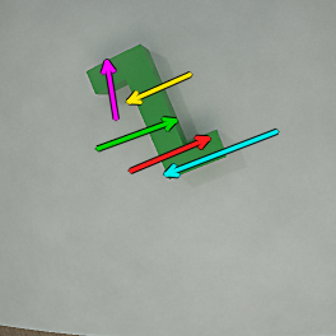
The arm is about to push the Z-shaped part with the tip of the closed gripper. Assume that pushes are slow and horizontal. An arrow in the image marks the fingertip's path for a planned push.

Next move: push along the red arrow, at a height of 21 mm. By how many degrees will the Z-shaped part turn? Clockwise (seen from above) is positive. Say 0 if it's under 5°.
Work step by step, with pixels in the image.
The push goes from (131, 170) to (207, 138).
In the image, it goes mostly right.
The center of mass is at (157, 111).
The push's line passes below the center of mass.
Pushing right, below the center of mass, turns it counterclockwise.
Answer: -36
